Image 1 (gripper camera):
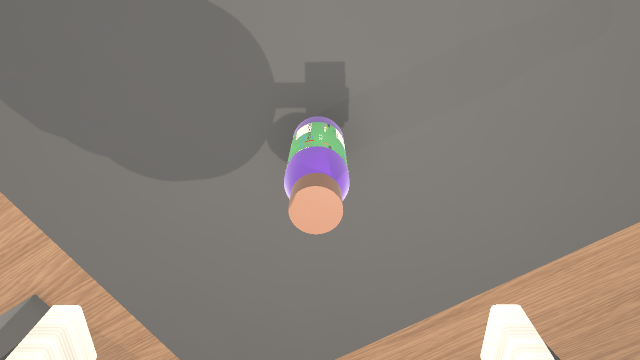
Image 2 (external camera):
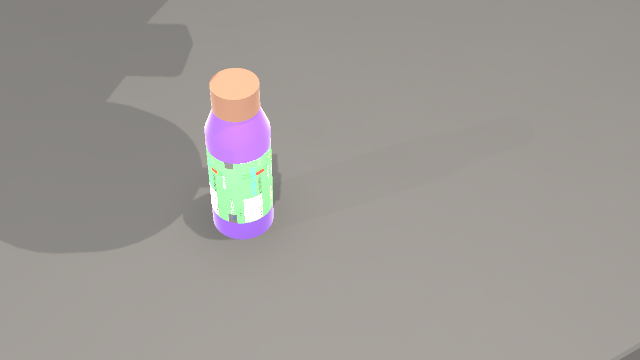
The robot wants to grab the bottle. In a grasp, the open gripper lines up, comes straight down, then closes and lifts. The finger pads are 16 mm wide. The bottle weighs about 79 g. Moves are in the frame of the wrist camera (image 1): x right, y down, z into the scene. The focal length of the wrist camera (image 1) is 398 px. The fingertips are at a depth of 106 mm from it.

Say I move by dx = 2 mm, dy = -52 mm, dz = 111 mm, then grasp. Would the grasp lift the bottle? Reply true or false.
false
